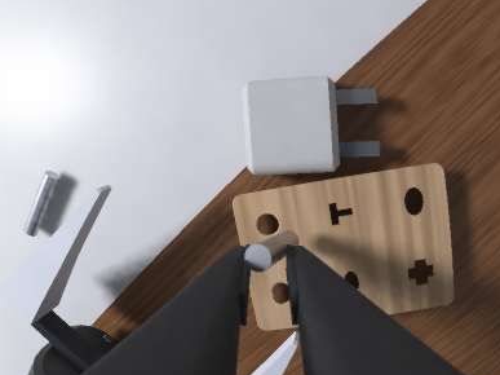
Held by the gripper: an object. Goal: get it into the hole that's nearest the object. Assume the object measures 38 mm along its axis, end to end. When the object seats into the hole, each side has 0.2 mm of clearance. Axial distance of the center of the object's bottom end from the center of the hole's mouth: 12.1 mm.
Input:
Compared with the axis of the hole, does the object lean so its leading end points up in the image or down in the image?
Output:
Down
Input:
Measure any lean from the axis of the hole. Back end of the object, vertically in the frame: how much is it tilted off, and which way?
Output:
6°, up
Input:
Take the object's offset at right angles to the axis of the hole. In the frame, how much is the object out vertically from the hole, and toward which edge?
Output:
3.9 mm, toward the bottom edge
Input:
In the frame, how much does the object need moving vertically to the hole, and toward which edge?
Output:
3.9 mm, toward the top edge
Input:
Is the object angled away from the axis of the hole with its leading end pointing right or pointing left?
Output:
Right
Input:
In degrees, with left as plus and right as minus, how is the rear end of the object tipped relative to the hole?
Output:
+10°
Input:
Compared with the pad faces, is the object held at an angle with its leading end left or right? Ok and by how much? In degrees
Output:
18° right
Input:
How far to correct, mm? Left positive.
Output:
10.0 mm
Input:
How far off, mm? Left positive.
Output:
-10.0 mm
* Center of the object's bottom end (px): (288, 241)
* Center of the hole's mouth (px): (268, 224)
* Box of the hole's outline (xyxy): [257, 214, 278, 235]
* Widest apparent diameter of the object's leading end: 22 px
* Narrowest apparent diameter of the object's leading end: 21 px
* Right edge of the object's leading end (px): (299, 242)
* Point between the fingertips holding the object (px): (268, 257)
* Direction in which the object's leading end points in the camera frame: [0.31, -0.11, 0.94]
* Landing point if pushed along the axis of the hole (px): (290, 234)
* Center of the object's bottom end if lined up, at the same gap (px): (263, 231)
